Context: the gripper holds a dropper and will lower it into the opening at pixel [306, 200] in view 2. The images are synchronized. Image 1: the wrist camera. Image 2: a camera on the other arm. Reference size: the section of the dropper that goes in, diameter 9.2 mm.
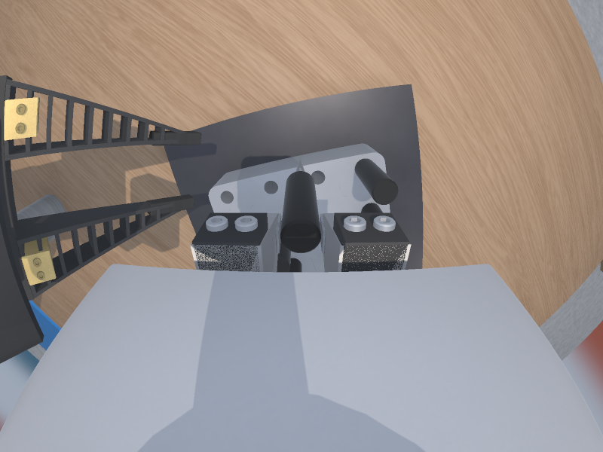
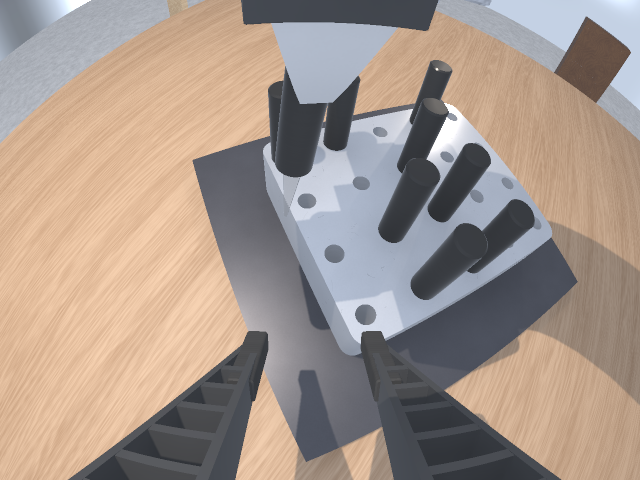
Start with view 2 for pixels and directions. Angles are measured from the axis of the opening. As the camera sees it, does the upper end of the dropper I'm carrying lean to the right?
Yes

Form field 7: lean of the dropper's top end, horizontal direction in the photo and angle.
Right, 5°

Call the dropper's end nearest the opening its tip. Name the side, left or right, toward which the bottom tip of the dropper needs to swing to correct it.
right

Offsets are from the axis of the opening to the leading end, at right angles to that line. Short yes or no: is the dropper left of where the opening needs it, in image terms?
Yes

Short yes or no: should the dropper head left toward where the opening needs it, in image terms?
No

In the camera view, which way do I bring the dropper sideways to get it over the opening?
To the right

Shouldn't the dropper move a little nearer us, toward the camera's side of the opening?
No
